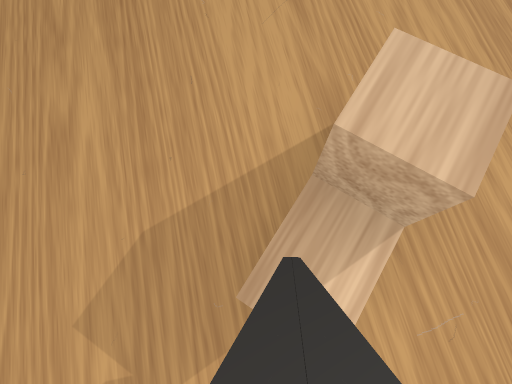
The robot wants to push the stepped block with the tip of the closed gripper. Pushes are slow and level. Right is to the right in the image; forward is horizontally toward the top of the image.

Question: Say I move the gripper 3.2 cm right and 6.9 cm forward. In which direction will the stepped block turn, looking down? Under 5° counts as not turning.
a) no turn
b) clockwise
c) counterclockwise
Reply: b

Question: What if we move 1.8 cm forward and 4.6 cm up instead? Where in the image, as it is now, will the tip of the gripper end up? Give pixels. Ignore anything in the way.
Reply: (303, 178)

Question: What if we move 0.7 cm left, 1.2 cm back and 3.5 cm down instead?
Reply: (271, 294)

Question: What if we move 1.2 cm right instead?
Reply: (323, 265)

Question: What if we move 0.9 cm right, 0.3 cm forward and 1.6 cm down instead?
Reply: (307, 260)
